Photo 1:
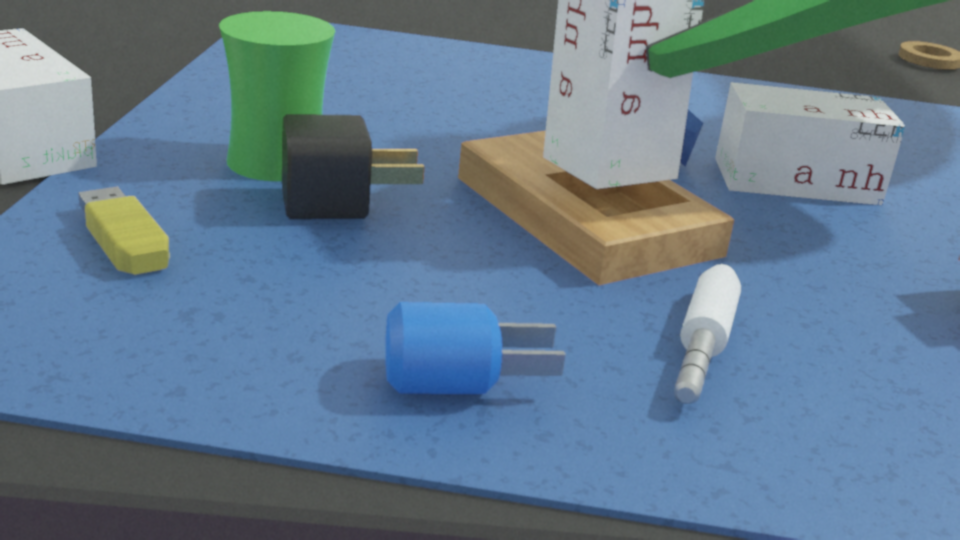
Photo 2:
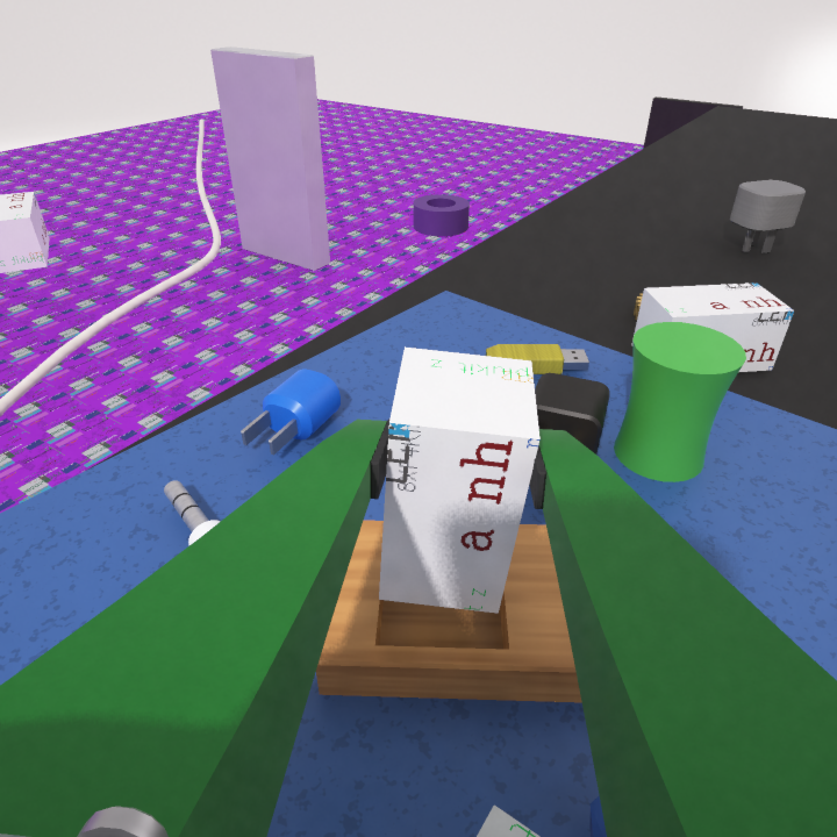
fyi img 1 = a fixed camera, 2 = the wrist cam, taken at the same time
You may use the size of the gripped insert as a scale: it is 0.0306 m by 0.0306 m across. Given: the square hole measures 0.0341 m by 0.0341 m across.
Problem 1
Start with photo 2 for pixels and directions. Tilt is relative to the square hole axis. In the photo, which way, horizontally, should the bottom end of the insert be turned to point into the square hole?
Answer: Right

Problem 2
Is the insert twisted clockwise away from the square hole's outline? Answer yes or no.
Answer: Yes

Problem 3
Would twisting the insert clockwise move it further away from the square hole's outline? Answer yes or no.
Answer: Yes

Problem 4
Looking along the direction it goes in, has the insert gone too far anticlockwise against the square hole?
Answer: No

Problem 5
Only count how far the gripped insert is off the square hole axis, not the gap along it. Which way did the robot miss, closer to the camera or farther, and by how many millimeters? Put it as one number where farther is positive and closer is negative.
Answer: +5 mm

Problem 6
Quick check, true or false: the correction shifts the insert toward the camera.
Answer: True
